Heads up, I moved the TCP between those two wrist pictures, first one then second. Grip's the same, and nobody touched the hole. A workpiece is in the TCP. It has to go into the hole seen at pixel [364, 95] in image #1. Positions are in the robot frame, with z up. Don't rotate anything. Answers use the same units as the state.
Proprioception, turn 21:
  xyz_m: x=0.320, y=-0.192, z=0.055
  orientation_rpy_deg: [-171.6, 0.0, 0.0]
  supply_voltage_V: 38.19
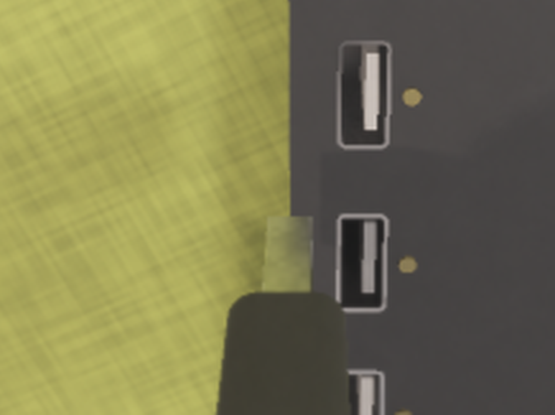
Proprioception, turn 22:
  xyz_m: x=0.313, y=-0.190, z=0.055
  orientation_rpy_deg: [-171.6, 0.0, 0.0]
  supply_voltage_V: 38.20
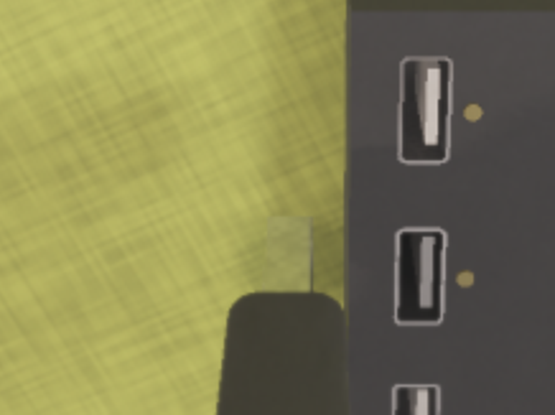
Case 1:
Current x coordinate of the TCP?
0.313 m
